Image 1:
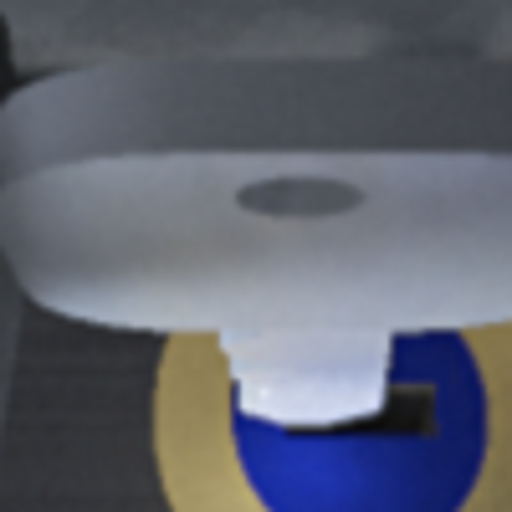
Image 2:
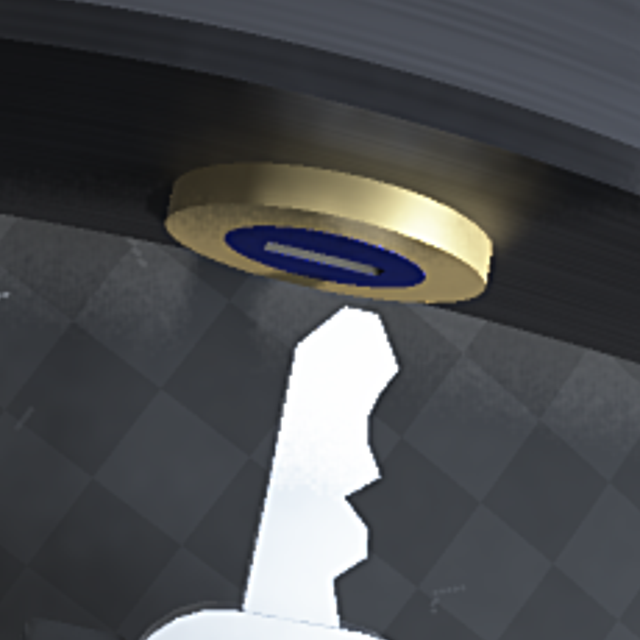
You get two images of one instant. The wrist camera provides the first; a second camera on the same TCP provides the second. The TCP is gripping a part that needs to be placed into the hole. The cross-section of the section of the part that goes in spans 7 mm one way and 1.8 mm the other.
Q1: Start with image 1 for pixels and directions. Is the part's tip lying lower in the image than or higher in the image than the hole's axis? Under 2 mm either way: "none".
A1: none
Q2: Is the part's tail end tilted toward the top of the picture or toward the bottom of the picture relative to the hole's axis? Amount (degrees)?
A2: 0°
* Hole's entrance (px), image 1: (359, 410)
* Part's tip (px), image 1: (304, 401)
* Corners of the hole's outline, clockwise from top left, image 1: (282, 384), (433, 383), (437, 437), (283, 437)
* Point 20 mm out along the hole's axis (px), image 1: (371, 304)
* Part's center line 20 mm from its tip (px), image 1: (301, 288)
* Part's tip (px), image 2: (358, 313)
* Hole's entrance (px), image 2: (324, 258)
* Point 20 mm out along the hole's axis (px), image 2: (260, 570)
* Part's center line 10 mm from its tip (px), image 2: (327, 469)
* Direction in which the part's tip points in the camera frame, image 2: [0.20, -0.98, -0.03]
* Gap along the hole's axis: 3.0 mm
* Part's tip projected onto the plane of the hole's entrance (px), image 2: (366, 268)
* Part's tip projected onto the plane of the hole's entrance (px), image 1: (304, 414)
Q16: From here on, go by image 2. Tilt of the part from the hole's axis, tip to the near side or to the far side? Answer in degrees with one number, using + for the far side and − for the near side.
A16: 0
